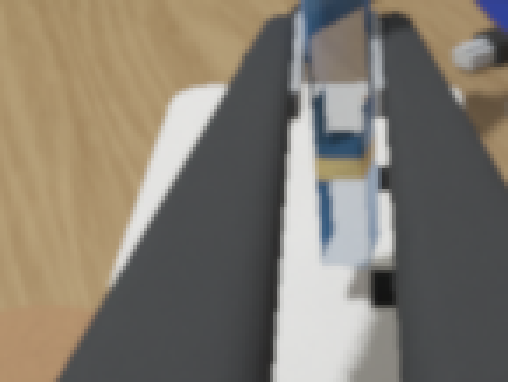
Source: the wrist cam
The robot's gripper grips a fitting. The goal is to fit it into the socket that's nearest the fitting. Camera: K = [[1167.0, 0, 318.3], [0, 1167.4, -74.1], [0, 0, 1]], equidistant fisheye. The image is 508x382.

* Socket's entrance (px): [396, 287]
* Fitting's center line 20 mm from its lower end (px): [343, 115]
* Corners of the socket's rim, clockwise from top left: [368, 268], [421, 266], [426, 307], [369, 308]
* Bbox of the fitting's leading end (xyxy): [322, 235, 380, 268]
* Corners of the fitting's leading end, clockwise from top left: [336, 235], [380, 236], [368, 268], [322, 266]
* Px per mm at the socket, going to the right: 7.3
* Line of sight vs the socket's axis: 57°
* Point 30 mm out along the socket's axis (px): [394, 88]
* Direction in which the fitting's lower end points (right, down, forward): [0.06, 0.98, 0.21]
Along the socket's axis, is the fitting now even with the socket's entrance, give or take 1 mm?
No
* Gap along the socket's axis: 6.0 mm
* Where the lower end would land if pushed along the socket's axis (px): [352, 288]
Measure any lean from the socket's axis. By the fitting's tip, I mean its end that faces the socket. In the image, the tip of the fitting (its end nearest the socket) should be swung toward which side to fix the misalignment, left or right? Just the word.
left
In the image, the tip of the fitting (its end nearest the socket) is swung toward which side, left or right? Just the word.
right
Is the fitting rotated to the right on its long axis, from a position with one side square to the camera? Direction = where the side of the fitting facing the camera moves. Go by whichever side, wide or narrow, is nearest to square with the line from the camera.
No
